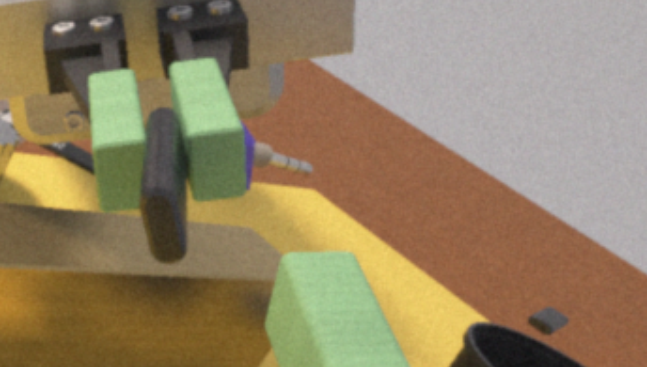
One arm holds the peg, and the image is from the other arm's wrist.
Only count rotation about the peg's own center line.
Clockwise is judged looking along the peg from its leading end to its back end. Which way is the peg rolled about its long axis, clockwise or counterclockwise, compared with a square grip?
Counterclockwise
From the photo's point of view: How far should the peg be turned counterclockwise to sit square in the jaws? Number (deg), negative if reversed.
-7
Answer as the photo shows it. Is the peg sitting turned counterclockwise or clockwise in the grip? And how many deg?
Counterclockwise, 7°
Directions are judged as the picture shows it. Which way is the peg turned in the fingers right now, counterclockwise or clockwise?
Counterclockwise
